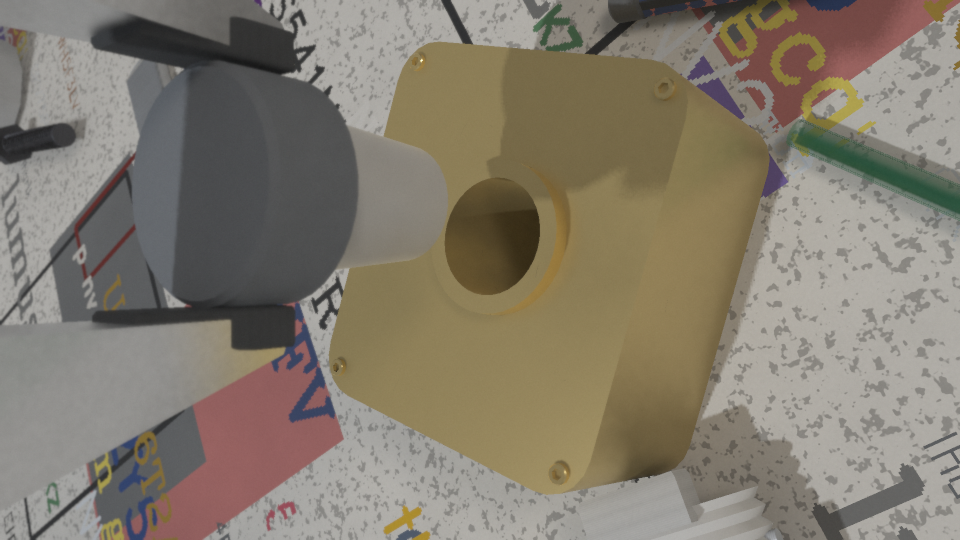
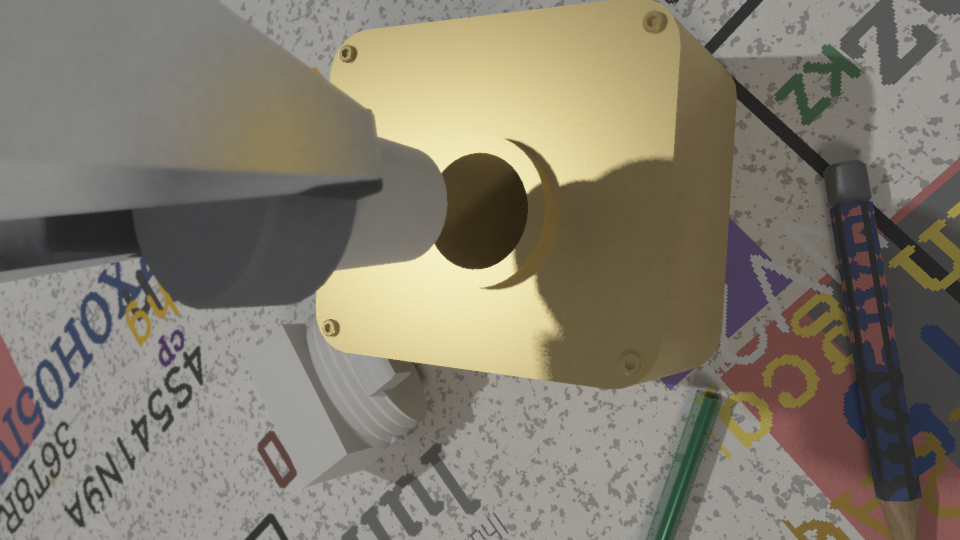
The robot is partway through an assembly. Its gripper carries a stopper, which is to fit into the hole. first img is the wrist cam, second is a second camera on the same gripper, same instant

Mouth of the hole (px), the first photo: (490, 236)
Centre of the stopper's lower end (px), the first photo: (403, 203)
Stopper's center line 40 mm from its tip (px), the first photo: (210, 185)
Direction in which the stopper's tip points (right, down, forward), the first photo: [0.60, 0.00, 0.80]
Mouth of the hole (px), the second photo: (475, 211)
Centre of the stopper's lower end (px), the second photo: (403, 204)
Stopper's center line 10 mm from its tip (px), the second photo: (363, 200)
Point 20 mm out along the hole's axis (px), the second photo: (422, 201)
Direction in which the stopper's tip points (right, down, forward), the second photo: [0.60, 0.00, 0.80]
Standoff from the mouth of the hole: 28.8 mm
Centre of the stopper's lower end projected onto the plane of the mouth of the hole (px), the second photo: (483, 218)
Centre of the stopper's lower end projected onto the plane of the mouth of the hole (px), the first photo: (497, 228)
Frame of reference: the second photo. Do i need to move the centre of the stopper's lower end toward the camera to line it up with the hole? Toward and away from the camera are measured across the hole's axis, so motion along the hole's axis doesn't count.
No
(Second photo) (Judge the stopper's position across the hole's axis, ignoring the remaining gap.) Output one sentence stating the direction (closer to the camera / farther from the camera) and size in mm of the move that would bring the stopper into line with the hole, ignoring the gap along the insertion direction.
Move it 2.1 mm farther from the camera.
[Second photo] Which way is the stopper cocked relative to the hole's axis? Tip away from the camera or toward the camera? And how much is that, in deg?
Toward, 6 deg
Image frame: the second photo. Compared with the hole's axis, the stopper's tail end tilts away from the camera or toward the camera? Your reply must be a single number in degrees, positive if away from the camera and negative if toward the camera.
+6
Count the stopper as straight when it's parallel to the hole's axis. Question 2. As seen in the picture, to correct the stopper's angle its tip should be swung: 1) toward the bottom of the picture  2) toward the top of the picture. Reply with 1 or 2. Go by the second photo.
1
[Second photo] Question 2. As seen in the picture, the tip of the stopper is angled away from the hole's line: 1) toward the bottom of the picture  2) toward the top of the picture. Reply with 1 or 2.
2
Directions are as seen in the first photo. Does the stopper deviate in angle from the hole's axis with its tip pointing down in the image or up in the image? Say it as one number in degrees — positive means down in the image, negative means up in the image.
-7
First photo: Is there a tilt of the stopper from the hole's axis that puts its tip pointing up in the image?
Yes
